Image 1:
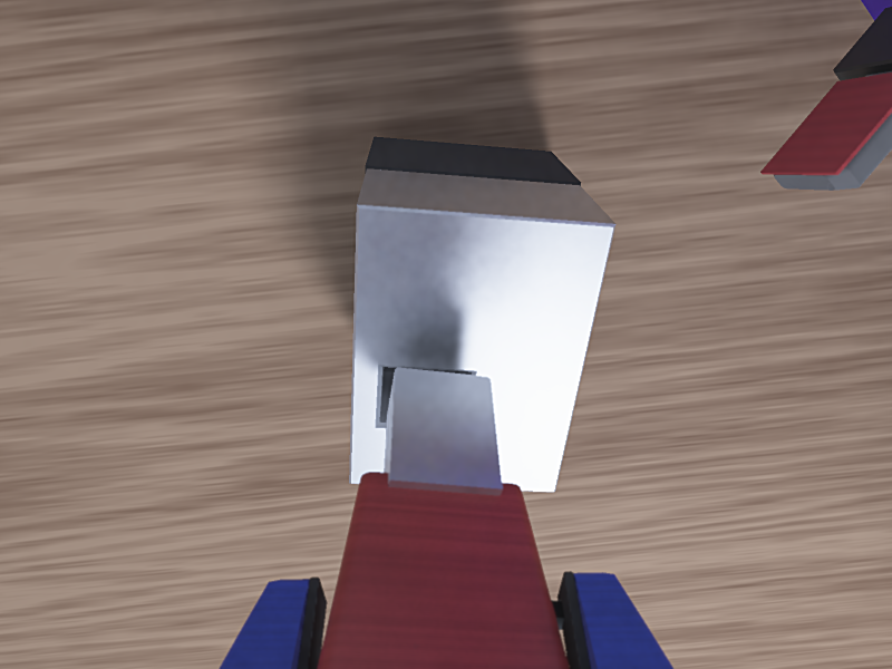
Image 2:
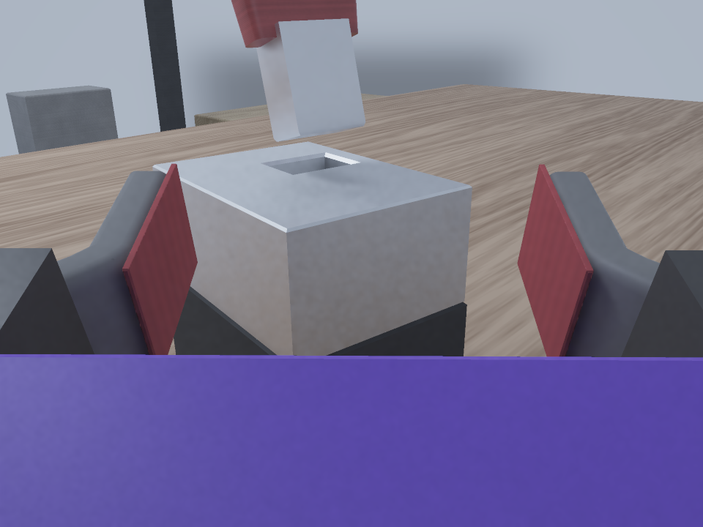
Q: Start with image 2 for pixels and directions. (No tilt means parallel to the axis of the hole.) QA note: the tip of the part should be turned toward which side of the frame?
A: Left

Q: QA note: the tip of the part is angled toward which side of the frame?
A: Right

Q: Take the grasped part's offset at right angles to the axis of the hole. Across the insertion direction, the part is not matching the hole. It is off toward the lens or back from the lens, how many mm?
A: Toward the lens, 7.6 mm.

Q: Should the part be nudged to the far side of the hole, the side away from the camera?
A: Yes

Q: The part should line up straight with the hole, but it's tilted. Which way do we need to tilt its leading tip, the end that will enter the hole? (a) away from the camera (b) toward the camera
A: a

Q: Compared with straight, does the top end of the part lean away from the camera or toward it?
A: away

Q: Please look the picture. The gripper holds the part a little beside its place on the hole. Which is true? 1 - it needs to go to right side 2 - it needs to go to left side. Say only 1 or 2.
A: 2
